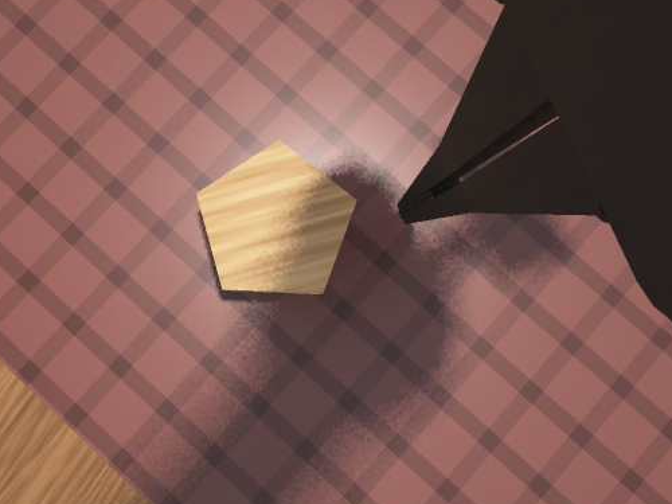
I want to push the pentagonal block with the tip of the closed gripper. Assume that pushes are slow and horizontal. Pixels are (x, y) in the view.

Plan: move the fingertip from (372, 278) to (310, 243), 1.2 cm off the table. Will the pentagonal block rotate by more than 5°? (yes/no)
no

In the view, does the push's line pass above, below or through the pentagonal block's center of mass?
Through it

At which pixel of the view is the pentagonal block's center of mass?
(275, 227)

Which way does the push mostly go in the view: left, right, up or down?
left
